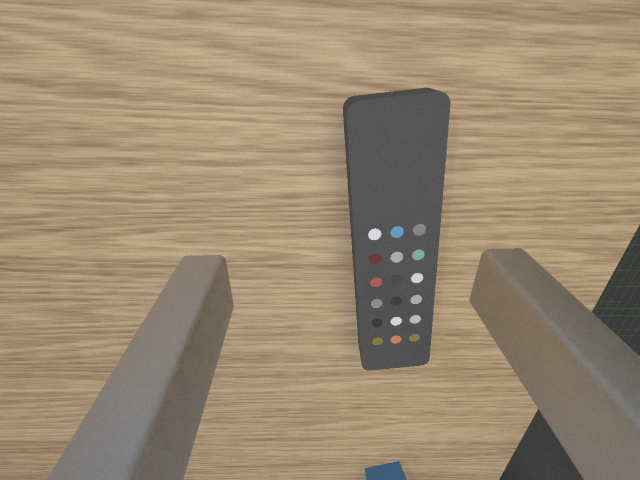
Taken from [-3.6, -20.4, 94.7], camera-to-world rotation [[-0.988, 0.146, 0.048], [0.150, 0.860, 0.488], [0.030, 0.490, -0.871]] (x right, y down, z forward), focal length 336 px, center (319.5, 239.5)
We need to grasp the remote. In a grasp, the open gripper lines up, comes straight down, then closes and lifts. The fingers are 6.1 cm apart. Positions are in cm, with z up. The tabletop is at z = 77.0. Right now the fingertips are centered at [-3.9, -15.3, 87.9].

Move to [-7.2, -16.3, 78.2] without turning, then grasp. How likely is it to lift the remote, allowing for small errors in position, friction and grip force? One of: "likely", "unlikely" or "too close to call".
likely

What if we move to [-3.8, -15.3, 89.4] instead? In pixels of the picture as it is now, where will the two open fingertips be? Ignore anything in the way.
[212, 327] and [502, 319]

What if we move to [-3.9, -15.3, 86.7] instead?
[239, 257] and [456, 252]
